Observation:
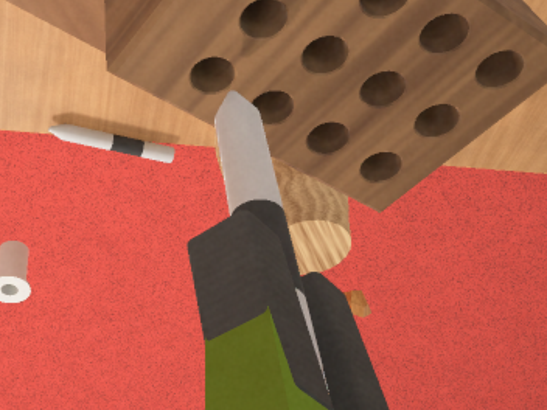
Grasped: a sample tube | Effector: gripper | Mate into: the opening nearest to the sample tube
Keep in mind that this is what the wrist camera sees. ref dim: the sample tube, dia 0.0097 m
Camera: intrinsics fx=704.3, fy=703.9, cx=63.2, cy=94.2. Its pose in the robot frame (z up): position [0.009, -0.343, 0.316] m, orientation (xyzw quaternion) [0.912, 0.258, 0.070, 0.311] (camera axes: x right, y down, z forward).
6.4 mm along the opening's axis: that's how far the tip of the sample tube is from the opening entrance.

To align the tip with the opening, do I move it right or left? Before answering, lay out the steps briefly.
Tip at (232, 94), opening at (212, 76)
Gap along the axis ≈ 6.4 mm
Pushed straight in, it lands at (228, 78)
Its miss has a component of 14.5 px right
Scale that way ≈ 4.42 px/mm
Offset = 14.5 / 4.42 = 3.3 mm
=> left

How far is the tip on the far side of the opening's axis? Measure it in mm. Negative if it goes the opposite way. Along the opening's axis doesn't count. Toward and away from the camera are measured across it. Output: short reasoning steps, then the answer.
Tip at (232, 94), opening at (212, 76)
Gap along the axis ≈ 6.4 mm
Pushed straight in, it lands at (228, 78)
Its miss has a component of 5.7 px away from the camera
Scale that way ≈ 3.45 px/mm
Offset = 5.7 / 3.45 = 1.7 mm
=> 1.7

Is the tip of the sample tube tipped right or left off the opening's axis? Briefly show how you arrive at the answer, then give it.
Tip at (232, 94)
30 mm back along its center line: (251, 190)
If it were straight, that would be at (257, 189)
The difference has a component of 5.3 px left
At about 5.38 px/mm, that's 5.3 / 5.38 = 1.0 mm
Its back end leans asin(1.0 / 30) = 2° that way, so its tip points right
=> right

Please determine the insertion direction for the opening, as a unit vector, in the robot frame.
[0.00, 0.00, -1.00]

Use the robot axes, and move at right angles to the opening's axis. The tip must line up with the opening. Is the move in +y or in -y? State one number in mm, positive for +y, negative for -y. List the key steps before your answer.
Move right ≈ -3.3 mm, along [0.65, 0.76, 0.00]
Move away from the camera ≈ -1.7 mm, along [0.76, -0.65, 0.00]
y: -3.3 × 0.76 + -1.7 × -0.65 = -1.4 mm
=> -1.4

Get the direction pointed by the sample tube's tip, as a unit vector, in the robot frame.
[0.03, 0.02, -1.00]

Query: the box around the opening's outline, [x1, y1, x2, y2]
[190, 57, 235, 93]

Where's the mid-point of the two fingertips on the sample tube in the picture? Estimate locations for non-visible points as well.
(268, 269)

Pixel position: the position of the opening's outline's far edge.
(216, 92)

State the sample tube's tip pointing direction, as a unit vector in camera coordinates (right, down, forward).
[0.07, -0.61, 0.79]

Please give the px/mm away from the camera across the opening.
3.5

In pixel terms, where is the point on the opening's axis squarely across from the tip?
(216, 92)
